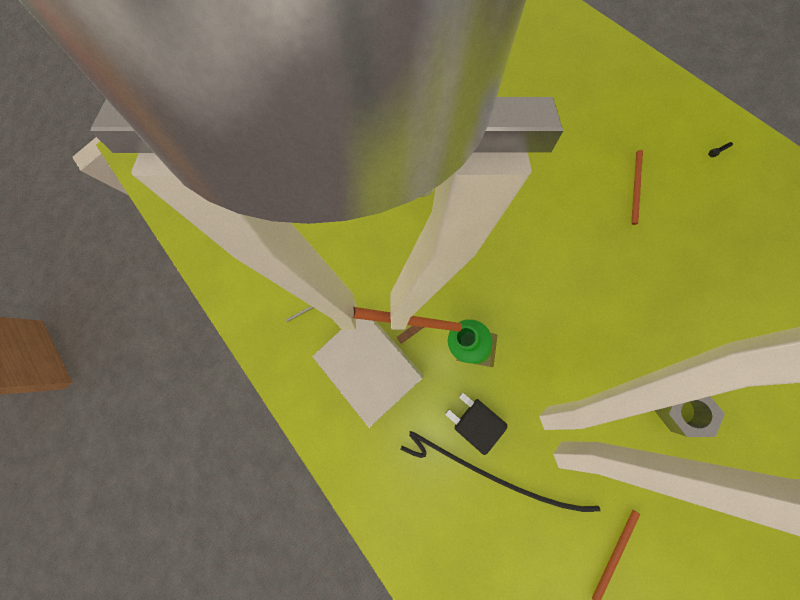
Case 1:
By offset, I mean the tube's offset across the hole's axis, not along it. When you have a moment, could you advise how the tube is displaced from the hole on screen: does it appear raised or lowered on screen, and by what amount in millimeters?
Raised, 6.9 mm
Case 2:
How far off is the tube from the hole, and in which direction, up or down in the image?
6.9 mm up
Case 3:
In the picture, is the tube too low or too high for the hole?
It's too high in the picture.
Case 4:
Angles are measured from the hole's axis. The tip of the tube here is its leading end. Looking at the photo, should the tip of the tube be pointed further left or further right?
It should be pointed further left.
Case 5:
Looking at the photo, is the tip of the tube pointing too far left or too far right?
It's pointing too far right.
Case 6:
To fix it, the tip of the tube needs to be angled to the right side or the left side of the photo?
It needs to be angled to the left side.
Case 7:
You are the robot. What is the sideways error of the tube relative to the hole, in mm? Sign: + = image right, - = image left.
-4.7 mm
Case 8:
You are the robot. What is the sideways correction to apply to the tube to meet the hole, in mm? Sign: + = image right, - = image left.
+4.7 mm
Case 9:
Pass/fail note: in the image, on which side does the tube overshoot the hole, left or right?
Left
